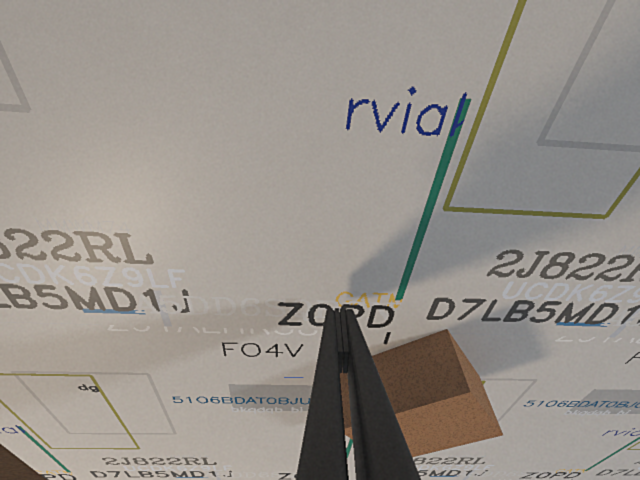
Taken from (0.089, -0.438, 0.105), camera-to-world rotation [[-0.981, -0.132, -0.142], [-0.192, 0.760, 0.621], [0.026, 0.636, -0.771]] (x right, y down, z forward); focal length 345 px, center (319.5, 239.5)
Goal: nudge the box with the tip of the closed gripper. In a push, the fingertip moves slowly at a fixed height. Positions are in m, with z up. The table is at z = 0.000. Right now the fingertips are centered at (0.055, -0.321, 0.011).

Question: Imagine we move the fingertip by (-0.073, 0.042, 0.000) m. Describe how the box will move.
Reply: It slides, and turns clockwise by about 45° (seen from above).

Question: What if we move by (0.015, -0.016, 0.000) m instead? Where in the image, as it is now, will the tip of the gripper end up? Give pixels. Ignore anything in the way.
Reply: (312, 290)

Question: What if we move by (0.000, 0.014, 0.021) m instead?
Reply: (334, 379)

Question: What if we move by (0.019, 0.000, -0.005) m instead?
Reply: (297, 305)
